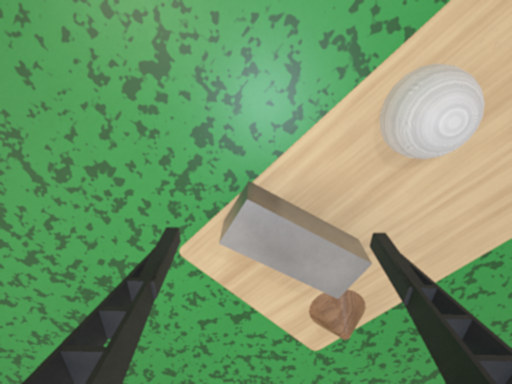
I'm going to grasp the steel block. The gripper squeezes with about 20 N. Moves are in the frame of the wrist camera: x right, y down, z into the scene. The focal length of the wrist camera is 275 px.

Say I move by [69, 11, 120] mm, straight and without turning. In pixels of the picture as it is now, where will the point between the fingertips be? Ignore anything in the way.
[344, 227]

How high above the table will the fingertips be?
-1 mm

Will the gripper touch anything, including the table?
Yes

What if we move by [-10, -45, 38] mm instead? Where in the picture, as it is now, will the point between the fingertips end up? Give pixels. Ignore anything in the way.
[253, 150]

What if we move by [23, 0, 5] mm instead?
[323, 234]

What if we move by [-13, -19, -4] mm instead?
[245, 196]

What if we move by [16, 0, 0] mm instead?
[309, 237]
